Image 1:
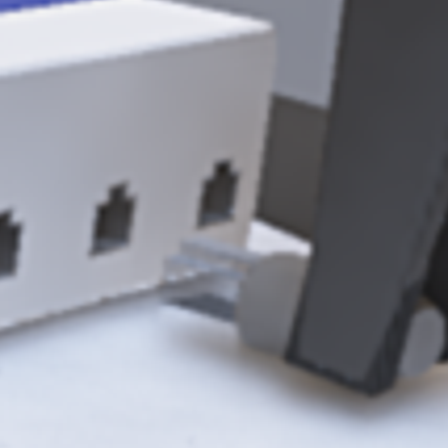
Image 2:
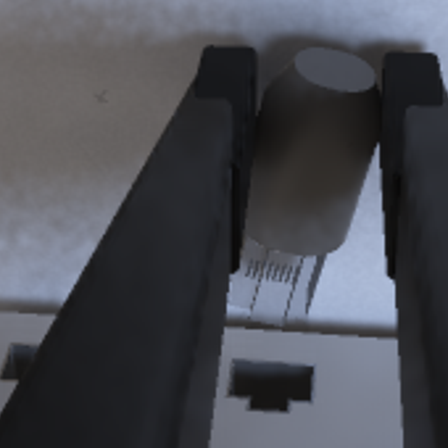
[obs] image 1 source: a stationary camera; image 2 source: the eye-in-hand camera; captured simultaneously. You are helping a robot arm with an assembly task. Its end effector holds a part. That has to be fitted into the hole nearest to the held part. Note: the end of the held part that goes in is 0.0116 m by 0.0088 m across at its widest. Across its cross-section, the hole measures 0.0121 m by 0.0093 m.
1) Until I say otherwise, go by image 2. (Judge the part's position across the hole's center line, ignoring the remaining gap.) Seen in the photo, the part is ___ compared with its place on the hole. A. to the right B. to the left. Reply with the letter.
B

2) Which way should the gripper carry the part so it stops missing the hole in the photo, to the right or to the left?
It should carry it to the right.

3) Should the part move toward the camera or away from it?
toward

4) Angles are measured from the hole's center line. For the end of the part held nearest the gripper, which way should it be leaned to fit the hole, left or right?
left

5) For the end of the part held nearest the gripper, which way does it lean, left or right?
right
